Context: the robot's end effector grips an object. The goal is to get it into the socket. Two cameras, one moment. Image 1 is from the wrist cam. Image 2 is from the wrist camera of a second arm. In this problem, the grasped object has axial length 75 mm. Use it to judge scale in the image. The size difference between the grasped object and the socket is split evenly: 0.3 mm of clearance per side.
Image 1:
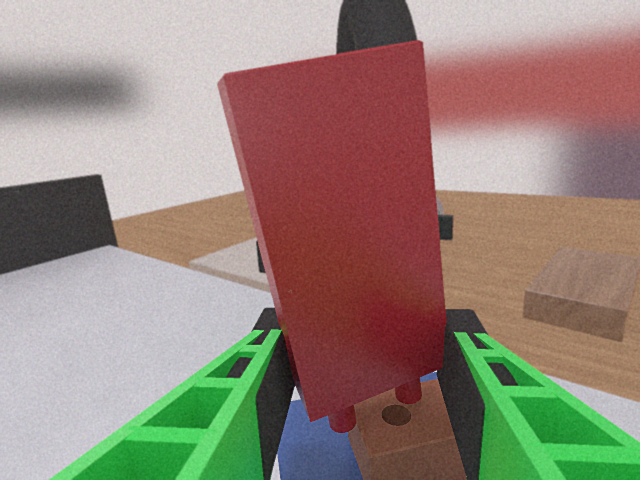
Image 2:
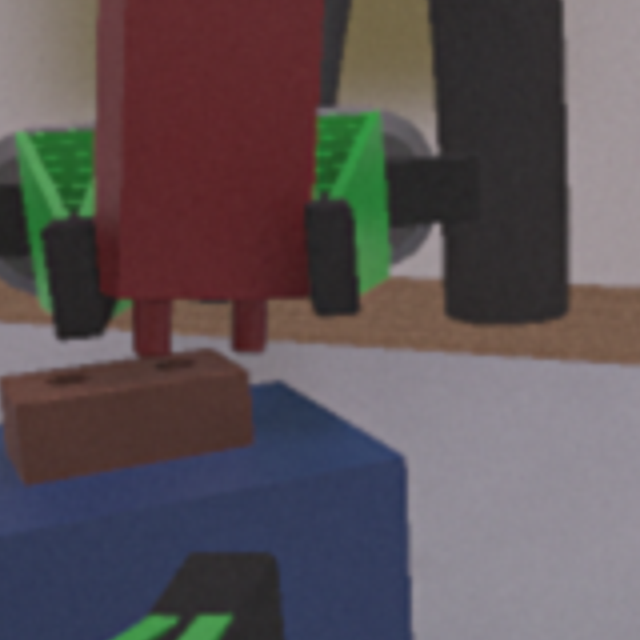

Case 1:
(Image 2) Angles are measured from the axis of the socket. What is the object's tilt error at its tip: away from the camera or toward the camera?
The tip is off by 4° toward the camera.
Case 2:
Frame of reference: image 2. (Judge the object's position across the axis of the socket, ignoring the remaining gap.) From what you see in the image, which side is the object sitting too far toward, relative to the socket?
The right
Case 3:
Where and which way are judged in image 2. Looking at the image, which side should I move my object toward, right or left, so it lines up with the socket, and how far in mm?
Left, 13 mm
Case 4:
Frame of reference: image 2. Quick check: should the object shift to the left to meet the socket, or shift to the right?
It should shift to the left.
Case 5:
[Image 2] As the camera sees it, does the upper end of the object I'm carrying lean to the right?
Yes
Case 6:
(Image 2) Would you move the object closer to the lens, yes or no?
Yes
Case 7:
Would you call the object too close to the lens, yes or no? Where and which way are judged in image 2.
No
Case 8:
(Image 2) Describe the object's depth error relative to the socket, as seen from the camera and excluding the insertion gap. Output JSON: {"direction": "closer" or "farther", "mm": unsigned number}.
{"direction": "farther", "mm": 2}
